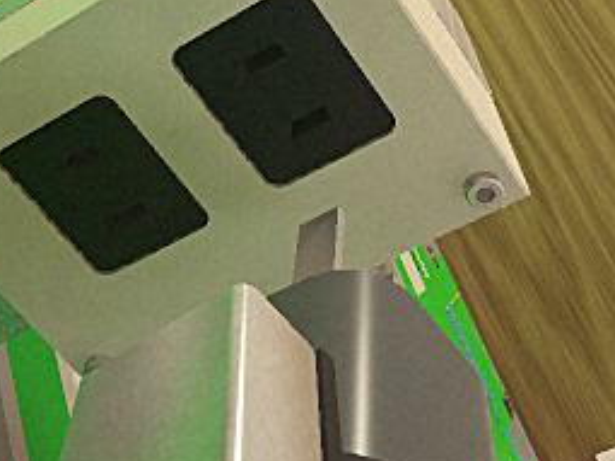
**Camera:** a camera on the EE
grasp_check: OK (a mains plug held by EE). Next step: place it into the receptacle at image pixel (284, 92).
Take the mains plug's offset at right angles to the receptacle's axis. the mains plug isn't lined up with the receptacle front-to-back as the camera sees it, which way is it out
back, away from the camera
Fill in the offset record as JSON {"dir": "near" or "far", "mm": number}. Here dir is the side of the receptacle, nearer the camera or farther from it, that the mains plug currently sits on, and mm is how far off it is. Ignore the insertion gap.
{"dir": "far", "mm": 15}
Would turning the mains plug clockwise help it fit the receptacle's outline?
Yes.
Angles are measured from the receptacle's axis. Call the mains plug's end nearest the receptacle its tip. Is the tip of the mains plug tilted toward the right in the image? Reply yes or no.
yes
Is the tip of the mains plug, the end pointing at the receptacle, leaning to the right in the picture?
Yes
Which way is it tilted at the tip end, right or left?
right
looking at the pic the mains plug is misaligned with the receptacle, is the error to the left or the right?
to the right
